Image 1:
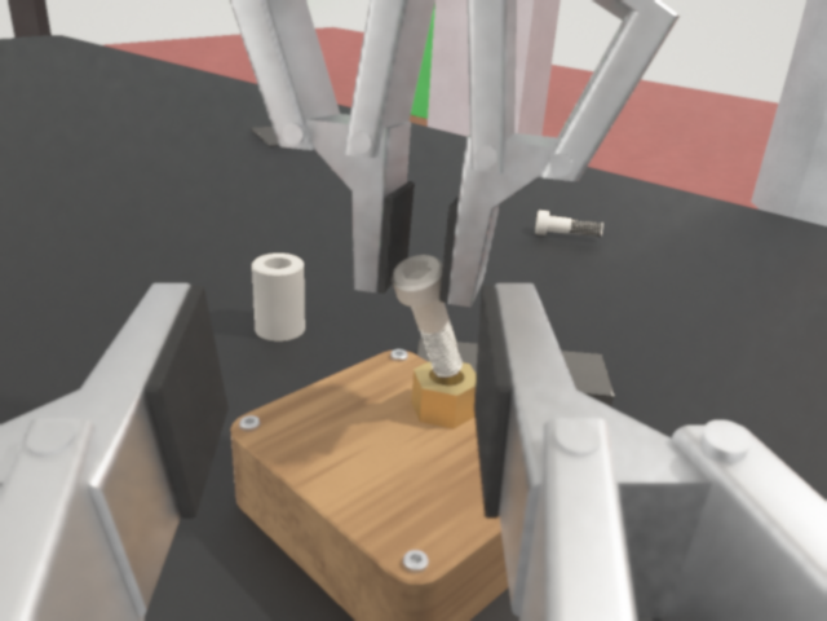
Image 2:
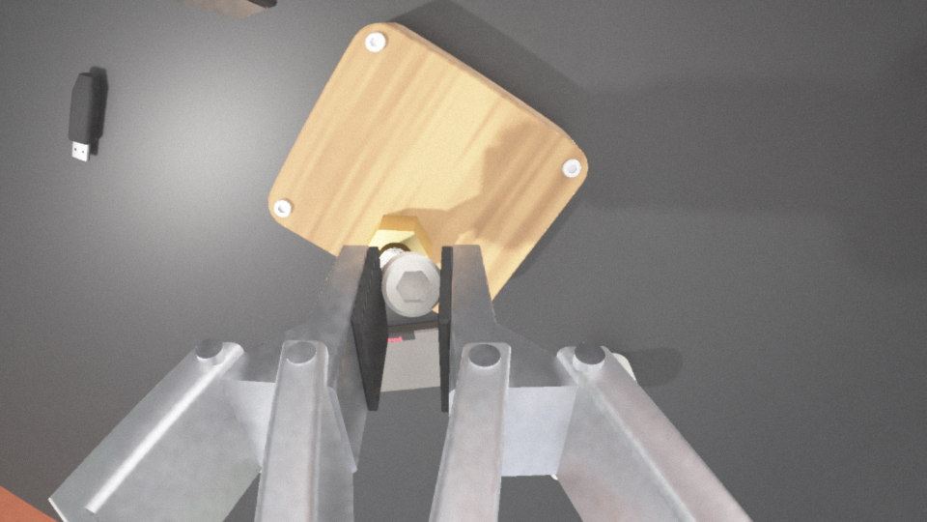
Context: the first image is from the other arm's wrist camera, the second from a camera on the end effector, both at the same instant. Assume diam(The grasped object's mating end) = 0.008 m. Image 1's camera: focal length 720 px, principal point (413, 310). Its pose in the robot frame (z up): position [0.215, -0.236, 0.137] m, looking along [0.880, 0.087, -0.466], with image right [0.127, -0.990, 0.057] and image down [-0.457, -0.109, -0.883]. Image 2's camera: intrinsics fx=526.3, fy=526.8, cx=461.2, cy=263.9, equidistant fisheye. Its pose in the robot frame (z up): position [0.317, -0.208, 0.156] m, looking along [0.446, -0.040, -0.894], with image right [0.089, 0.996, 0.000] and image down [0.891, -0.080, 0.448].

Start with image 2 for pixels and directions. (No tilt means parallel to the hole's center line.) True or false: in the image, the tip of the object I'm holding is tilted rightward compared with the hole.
False
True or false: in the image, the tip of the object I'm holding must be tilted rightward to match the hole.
True
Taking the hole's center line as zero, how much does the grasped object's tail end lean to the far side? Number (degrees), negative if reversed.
-21
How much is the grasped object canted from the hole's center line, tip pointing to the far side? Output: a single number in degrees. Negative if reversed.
21
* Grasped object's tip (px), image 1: (447, 366)
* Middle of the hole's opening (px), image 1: (446, 375)
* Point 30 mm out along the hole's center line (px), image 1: (456, 272)
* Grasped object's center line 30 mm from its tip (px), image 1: (419, 280)
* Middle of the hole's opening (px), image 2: (395, 258)
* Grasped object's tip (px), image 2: (394, 263)
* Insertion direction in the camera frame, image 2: [0.00, -0.45, 0.89]
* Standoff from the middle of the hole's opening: 3 mm
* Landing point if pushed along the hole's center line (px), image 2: (395, 257)
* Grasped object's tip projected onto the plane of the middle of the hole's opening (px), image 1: (446, 376)
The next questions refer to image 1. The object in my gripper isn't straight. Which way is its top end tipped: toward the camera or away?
Toward the camera.
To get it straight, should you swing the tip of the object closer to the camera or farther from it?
closer
